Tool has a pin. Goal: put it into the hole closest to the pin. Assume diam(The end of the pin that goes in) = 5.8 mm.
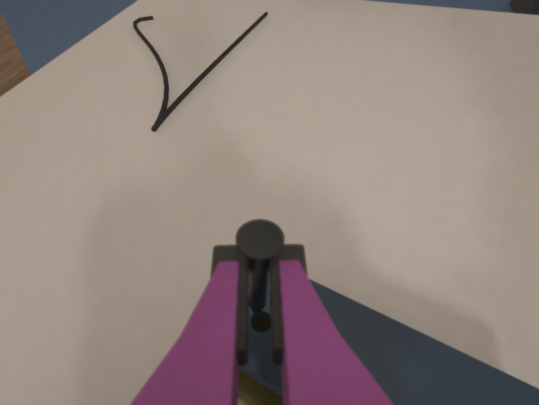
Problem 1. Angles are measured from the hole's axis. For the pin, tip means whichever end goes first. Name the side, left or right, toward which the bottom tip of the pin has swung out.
left
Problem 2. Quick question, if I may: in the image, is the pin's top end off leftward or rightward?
It is off 2° rightward.
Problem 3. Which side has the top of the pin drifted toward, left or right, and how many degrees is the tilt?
Right, 2°
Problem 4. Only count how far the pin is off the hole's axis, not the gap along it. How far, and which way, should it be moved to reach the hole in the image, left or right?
1.8 mm right
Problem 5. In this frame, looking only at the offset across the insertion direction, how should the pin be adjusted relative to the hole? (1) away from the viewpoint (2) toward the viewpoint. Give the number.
2
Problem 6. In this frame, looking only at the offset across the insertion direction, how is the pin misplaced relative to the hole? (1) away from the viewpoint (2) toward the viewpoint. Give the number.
1
